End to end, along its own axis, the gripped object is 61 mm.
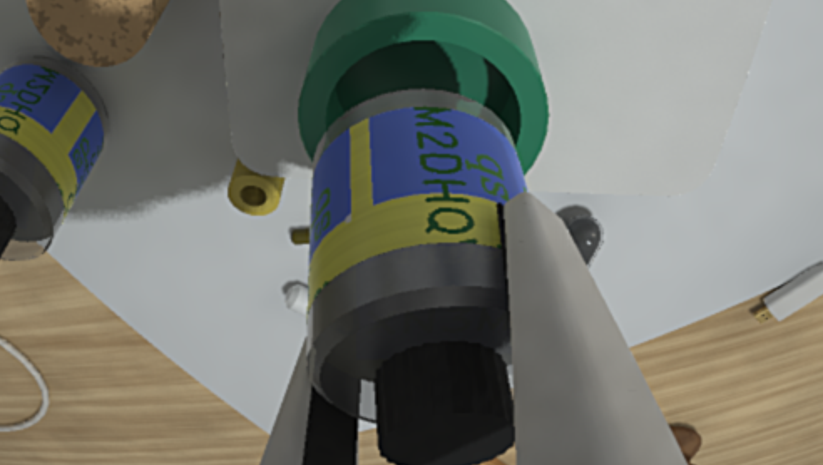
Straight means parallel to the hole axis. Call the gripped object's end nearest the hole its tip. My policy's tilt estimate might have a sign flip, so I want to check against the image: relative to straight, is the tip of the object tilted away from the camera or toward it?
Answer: The tip is tilted toward the camera.
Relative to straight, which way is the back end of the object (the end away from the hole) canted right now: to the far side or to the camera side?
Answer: Far side
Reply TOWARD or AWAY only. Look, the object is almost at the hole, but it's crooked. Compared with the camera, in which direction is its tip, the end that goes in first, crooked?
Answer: TOWARD
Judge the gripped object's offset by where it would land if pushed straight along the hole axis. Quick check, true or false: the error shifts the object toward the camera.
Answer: False
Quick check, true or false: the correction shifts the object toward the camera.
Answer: True
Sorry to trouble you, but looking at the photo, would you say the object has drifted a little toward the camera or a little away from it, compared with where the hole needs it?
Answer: away
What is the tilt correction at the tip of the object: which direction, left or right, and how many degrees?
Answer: Right, 5.1°
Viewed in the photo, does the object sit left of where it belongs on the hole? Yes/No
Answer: Yes
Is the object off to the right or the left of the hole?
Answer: It's off to the left.
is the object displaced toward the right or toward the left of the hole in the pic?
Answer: toward the left
